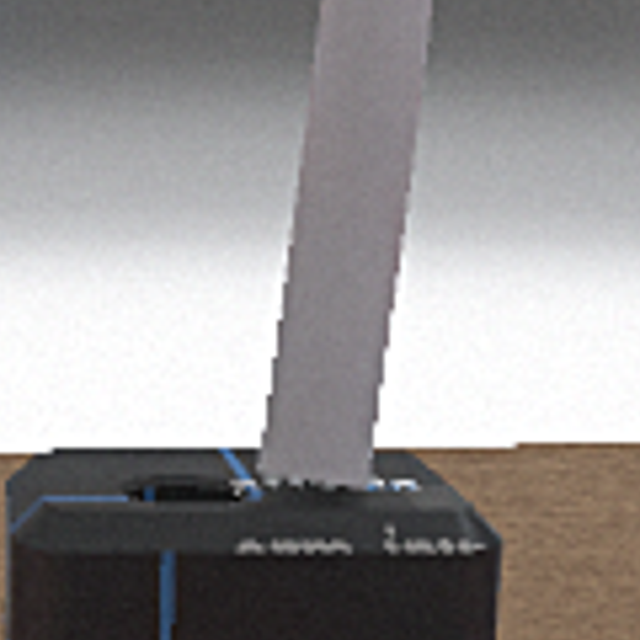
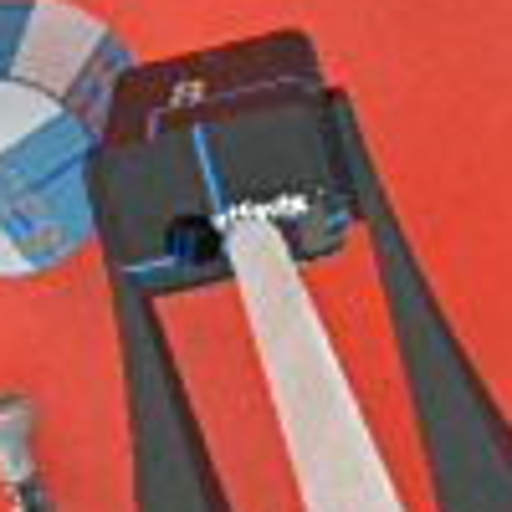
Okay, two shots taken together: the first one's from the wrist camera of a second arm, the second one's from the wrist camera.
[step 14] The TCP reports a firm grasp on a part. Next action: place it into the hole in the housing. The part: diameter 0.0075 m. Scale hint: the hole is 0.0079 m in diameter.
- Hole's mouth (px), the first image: (184, 489)
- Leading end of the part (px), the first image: (311, 480)
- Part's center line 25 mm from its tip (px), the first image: (363, 112)
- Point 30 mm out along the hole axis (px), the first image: (192, 38)
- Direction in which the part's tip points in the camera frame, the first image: [-0.15, 0.99, 0.04]
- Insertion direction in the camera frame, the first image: [0.00, 0.98, 0.21]
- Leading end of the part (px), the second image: (254, 243)
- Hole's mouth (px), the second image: (194, 242)
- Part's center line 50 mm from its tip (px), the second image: (290, 339)
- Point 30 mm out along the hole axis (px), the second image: (182, 340)
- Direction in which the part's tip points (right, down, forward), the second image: [-0.03, -0.28, 0.96]
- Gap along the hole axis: 1 mm
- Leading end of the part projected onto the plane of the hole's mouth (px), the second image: (254, 240)
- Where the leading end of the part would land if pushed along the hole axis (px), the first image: (311, 495)

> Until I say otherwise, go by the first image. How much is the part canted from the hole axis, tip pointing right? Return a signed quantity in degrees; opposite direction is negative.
-7

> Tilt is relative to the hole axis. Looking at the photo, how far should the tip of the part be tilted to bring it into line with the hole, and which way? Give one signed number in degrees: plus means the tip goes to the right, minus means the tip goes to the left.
7°

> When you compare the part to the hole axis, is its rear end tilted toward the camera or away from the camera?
Away

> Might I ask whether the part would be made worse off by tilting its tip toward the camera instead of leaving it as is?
Yes

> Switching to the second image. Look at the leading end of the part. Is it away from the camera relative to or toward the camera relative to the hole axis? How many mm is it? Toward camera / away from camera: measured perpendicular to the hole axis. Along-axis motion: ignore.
Toward, 1 mm

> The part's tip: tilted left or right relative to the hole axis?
Left

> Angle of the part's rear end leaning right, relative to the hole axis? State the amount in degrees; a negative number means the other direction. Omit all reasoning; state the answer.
5
